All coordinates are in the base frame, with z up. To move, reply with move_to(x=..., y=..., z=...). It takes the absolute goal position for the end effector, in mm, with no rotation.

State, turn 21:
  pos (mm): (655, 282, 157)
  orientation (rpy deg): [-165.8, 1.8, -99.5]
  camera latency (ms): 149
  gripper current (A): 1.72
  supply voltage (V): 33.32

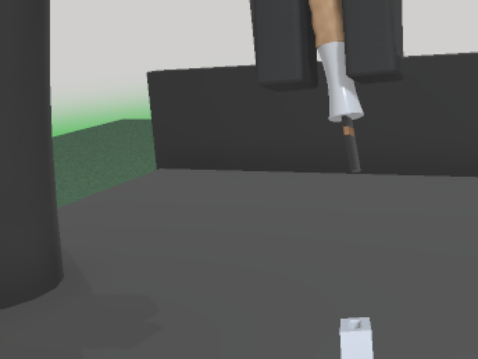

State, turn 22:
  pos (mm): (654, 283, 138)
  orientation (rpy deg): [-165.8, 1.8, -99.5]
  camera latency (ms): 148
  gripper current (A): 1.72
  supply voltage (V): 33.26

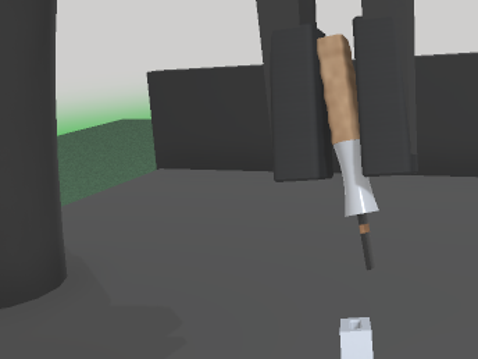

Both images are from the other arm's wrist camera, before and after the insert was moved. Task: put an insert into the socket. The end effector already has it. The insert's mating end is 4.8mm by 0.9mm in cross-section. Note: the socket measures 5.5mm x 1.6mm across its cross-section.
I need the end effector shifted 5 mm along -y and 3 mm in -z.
move_to(x=654, y=278, z=135)
